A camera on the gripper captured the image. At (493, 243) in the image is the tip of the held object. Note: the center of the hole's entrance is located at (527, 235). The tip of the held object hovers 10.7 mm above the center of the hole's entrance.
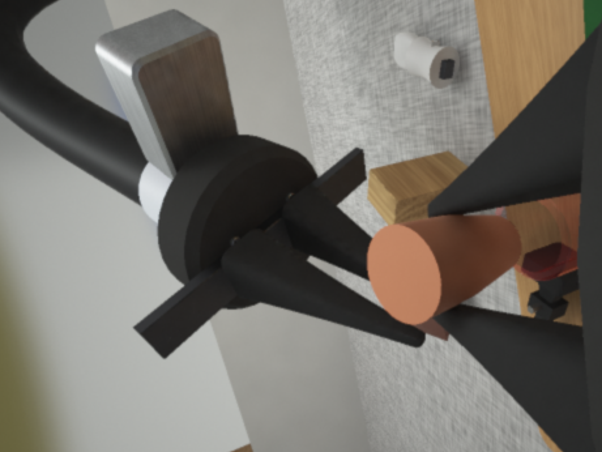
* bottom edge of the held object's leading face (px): (504, 271)
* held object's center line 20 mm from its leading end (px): (451, 257)
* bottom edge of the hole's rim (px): (542, 272)
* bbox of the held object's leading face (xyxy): [468, 214, 521, 272]
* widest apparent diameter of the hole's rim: 79 px
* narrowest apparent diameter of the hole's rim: 57 px
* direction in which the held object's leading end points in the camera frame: [0.79, -0.20, 0.58]
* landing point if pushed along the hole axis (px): (520, 234)
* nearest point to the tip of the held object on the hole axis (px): (500, 244)
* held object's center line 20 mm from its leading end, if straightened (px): (438, 262)
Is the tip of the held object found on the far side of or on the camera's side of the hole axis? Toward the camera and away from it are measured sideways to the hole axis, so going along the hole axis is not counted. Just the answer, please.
far side
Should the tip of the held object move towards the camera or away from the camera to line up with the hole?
towards
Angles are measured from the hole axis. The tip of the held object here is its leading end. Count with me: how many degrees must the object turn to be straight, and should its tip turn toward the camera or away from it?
17 degrees, toward the camera.
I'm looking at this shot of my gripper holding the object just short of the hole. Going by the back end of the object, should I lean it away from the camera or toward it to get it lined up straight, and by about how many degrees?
Away from the camera, 17°
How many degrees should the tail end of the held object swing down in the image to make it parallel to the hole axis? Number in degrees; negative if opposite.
0
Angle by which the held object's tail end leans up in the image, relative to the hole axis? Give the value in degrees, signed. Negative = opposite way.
0
